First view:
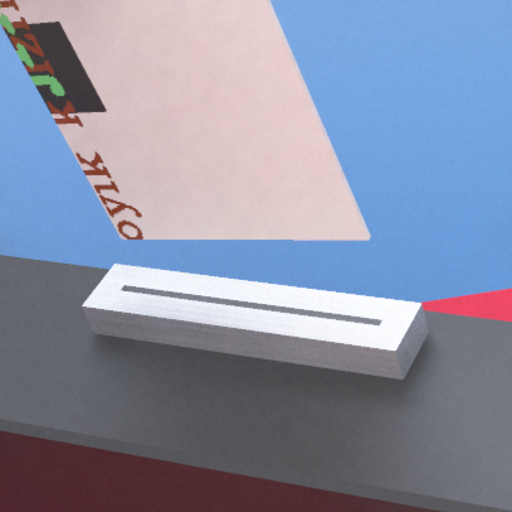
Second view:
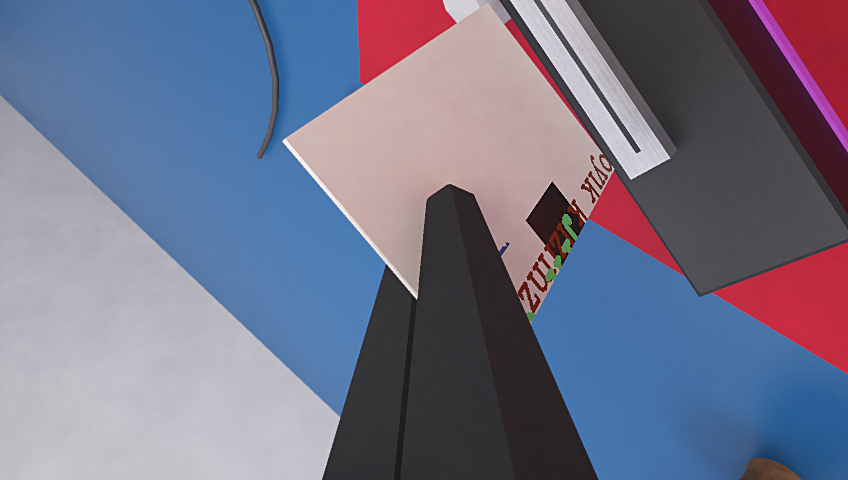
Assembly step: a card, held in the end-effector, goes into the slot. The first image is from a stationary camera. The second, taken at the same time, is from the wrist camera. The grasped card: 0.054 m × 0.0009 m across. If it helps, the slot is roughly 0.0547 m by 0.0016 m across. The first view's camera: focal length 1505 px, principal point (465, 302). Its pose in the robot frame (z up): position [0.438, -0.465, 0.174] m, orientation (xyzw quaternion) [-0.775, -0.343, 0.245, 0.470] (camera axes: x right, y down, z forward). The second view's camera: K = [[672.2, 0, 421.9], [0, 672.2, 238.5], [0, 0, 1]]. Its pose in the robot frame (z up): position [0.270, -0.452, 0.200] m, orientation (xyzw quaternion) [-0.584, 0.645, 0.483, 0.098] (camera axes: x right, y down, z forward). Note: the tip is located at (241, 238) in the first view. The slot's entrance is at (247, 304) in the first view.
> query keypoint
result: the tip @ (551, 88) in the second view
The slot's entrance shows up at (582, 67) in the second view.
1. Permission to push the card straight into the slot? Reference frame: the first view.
No. Tilt the card's tail end 6.7° to the right and 3.6° toward the viewer, pivoting on its tip. Shift the card 2.8 mm to the left and 3.6 mm toward the viewer. Then slide it straight in.
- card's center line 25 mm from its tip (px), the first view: (185, 127)
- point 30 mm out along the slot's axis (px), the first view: (202, 174)
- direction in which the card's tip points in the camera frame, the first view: [0.29, 0.73, 0.61]
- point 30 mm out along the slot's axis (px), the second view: (535, 97)
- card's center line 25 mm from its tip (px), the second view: (518, 125)
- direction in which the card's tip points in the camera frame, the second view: [0.44, -0.51, 0.74]
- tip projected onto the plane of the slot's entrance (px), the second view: (568, 77)
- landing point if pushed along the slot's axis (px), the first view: (257, 288)
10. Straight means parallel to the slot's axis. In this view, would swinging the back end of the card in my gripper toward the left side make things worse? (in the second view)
No
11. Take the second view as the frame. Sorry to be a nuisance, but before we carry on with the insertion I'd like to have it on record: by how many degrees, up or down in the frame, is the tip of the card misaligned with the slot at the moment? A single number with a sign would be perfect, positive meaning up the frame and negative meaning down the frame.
+4.5°
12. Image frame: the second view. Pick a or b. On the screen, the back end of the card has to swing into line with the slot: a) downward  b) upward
b
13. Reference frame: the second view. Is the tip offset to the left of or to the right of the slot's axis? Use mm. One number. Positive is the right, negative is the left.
-3.4
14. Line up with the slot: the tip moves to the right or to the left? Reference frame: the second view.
right
